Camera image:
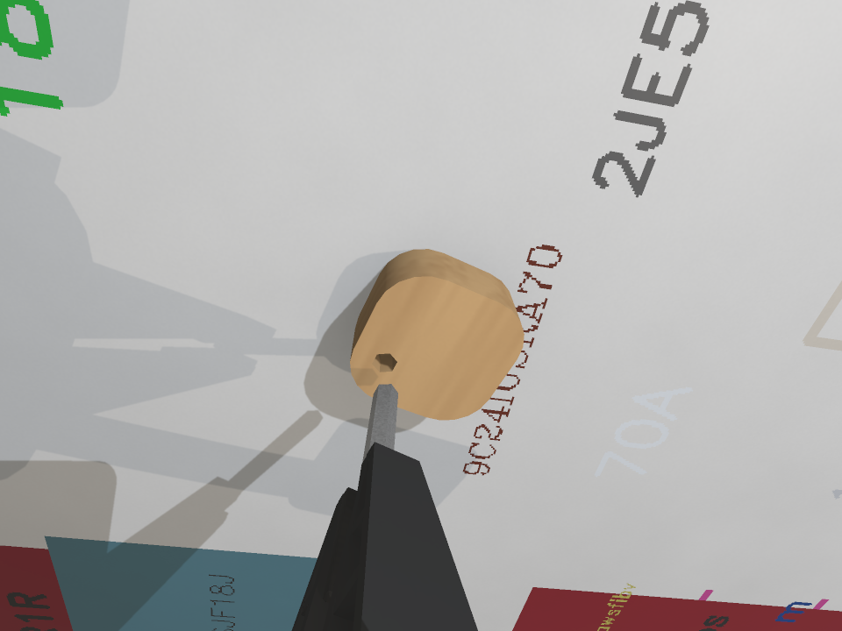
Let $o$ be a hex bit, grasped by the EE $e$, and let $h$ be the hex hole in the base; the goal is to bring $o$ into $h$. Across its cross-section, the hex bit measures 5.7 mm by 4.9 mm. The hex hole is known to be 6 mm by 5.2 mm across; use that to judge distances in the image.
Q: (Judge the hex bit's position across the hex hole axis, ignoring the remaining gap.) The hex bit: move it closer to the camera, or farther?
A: Closer
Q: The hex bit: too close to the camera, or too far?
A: Too far
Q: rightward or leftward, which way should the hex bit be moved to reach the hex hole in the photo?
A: leftward
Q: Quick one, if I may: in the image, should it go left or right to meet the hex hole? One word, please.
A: left
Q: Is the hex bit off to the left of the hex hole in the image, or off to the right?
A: It's off to the right.
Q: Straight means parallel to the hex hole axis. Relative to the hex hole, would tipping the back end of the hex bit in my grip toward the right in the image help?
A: Yes
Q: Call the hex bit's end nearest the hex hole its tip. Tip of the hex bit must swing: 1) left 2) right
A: 1
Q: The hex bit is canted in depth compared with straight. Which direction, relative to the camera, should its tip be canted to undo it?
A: Toward the camera
